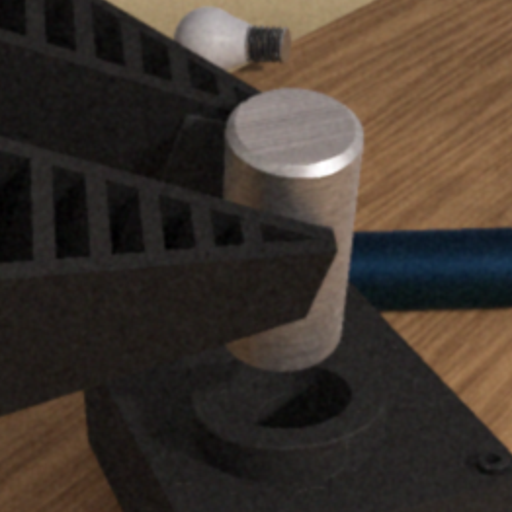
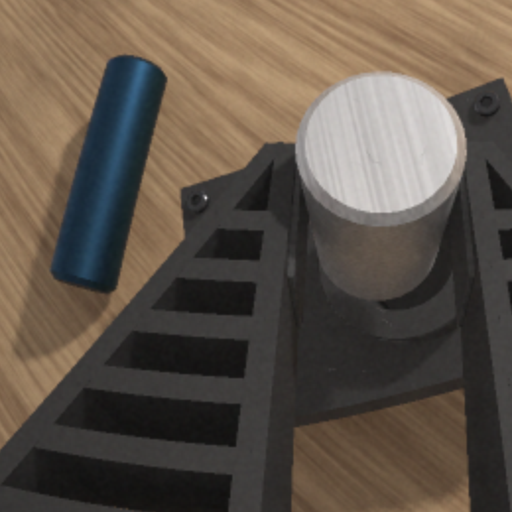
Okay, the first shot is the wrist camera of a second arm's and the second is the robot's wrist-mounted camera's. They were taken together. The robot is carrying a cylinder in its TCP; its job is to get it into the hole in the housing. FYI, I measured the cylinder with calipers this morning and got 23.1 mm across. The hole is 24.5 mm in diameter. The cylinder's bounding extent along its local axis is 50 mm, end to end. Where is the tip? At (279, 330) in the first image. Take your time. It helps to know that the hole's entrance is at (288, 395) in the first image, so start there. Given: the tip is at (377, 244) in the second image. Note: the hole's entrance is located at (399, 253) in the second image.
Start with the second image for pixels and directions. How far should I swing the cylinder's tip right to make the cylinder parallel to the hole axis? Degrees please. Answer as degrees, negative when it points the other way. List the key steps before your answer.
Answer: Tip at (377, 244)
30 mm back along its center line: (379, 192)
If it were straight, that would be at (316, 202)
The difference has a component of 59.5 px right
At about 5.98 px/mm, that's 59.5 / 5.98 = 9.9 mm
Its back end leans asin(9.9 / 30) = 19° that way, so its tip points left
Final answer: 19
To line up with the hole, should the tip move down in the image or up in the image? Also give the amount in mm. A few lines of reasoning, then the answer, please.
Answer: Tip at (377, 244), hole at (399, 253)
Gap along the axis ≈ 14.0 mm
Pushed straight in, it lands at (398, 259)
Its miss has a component of 5.3 px down in the image
Scale that way ≈ 4.53 px/mm
Offset = 5.3 / 4.53 = 1.2 mm
Final answer: 1.2 mm up
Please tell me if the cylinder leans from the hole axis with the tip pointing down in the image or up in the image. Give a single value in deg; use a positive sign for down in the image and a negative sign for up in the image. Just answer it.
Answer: 2
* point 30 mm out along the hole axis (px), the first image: (283, 253)
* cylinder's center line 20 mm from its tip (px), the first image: (285, 254)
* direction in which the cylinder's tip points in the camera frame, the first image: [-0.06, 0.74, 0.67]
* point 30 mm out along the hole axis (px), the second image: (348, 218)
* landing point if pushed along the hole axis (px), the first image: (281, 395)
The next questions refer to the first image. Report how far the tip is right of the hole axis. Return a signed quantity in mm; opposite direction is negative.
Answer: -1.2
